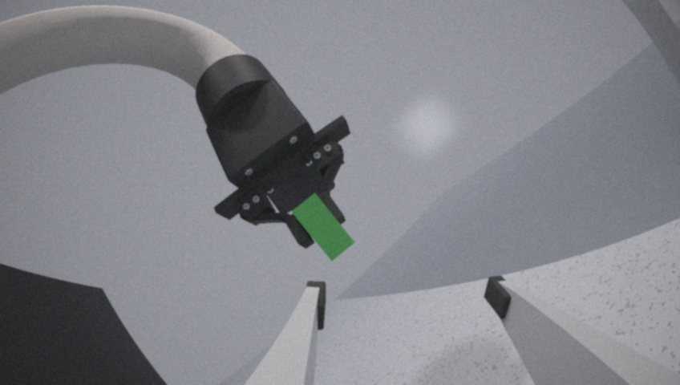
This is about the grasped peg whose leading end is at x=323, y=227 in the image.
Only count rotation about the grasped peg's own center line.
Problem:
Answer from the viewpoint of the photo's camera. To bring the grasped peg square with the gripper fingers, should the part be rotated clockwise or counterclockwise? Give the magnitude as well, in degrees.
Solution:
Clockwise, 4 degrees
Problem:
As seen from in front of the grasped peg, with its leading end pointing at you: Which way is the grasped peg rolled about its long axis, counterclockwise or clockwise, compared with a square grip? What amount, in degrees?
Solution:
Counterclockwise, 4 degrees
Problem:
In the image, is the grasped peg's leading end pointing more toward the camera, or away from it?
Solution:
Toward
